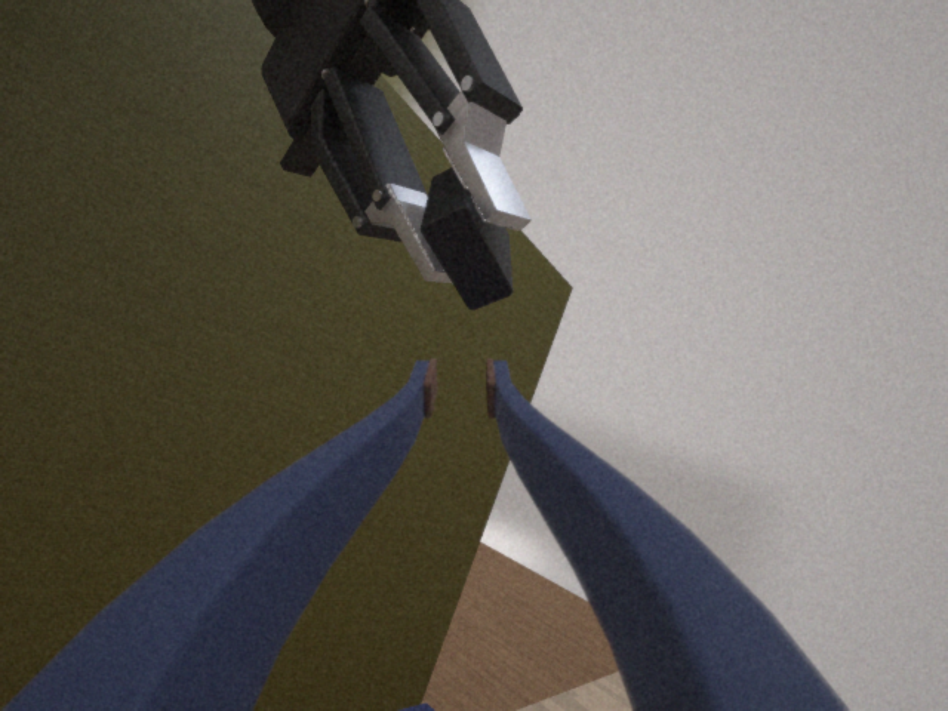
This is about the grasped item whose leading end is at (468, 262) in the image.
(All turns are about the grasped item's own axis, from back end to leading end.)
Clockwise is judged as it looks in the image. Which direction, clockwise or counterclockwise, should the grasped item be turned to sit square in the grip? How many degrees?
22° counterclockwise
